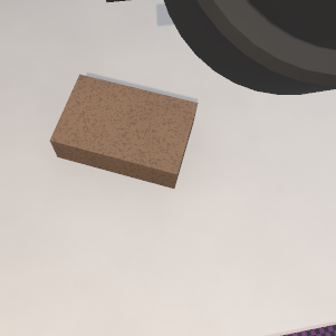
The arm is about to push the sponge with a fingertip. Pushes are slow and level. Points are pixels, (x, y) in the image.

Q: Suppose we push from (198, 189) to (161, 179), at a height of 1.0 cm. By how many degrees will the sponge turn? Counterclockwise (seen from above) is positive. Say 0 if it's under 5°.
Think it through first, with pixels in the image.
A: In the image, it goes mostly left.
The center of mass is at (126, 130).
The push's line passes below the center of mass.
Pushing left, below the center of mass, turns it clockwise.
Answer: -9
